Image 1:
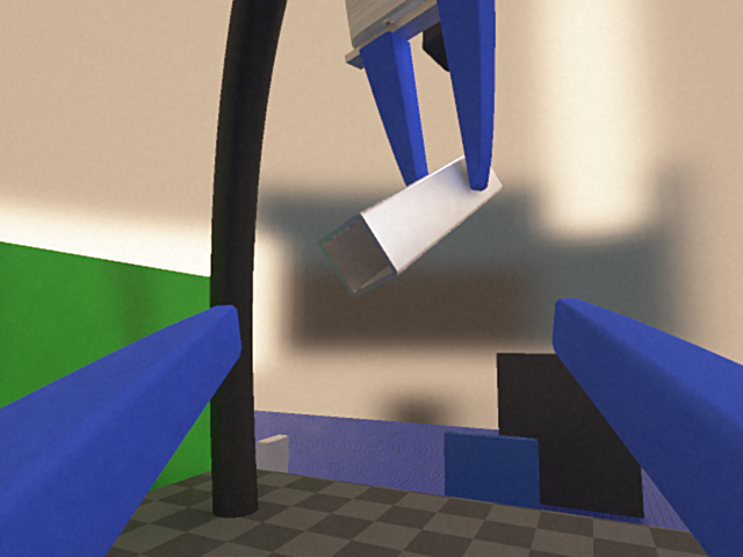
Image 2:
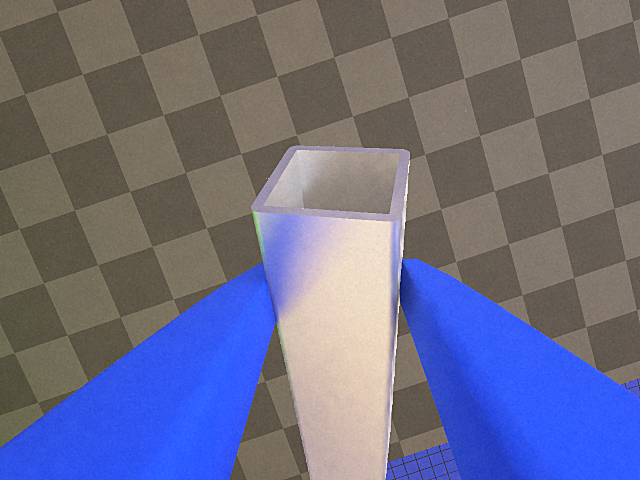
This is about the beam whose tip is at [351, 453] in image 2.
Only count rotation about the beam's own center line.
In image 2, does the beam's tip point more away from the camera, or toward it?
away
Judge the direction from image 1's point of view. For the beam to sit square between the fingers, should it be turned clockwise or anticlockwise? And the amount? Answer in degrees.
clockwise, 12°
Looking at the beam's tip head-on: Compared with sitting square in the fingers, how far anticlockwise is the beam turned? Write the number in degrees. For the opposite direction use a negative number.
12
